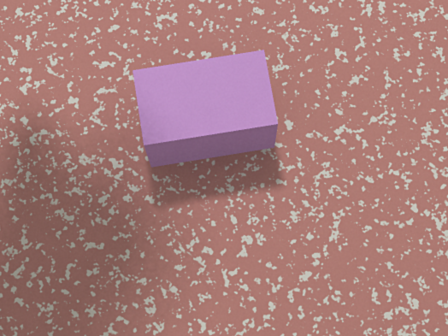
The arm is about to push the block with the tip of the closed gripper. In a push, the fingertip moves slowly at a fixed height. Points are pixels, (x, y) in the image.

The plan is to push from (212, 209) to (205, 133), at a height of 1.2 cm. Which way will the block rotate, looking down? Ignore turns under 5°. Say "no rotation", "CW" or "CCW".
no rotation

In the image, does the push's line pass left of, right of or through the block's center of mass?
Through it

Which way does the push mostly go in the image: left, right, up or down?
up
